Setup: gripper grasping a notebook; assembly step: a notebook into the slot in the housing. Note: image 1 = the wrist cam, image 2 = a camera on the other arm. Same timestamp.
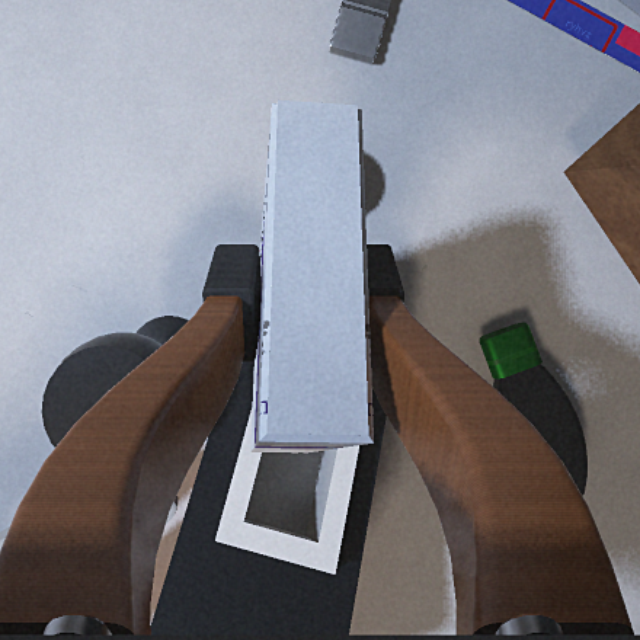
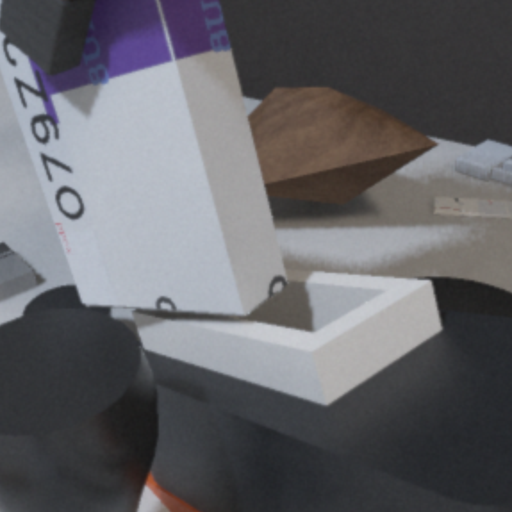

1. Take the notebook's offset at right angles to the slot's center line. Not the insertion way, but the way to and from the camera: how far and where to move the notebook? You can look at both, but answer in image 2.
8.0 mm closer to the camera
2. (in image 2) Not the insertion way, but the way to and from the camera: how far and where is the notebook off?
8.0 mm too far from the camera
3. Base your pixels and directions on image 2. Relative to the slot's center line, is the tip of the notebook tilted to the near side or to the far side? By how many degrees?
3 deg to the far side
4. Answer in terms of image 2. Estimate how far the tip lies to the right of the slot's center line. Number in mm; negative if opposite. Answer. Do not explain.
-19.8
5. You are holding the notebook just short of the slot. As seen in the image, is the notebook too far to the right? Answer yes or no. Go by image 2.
No
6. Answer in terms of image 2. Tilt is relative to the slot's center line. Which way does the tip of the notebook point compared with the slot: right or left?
Left
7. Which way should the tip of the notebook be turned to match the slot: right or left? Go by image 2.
Right
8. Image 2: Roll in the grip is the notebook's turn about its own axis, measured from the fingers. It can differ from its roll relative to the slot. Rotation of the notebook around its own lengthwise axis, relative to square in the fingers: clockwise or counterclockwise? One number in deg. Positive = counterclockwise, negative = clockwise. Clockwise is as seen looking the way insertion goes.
-1
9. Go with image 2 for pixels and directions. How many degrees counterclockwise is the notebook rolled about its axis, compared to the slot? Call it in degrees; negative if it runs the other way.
14
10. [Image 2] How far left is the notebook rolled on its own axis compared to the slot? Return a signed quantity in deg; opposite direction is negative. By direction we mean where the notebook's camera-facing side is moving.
-14
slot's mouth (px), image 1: (307, 419)
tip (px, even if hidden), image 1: (281, 353)
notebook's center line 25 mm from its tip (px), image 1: (286, 338)
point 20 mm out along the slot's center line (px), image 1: (315, 410)
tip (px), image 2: (178, 298)
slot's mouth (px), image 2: (261, 298)
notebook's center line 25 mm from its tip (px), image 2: (150, 204)
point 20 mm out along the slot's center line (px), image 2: (238, 221)
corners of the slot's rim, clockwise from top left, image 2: (161, 304), (225, 274), (388, 290), (313, 333)
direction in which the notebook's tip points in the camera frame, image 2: [0.25, 0.91, 0.32]
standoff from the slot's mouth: 4.2 mm
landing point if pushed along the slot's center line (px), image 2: (183, 313)
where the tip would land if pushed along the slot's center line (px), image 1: (280, 356)
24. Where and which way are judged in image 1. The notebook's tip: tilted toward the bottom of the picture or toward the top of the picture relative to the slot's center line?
up
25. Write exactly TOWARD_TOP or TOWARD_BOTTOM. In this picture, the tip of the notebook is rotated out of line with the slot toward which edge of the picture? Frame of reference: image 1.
TOWARD_TOP
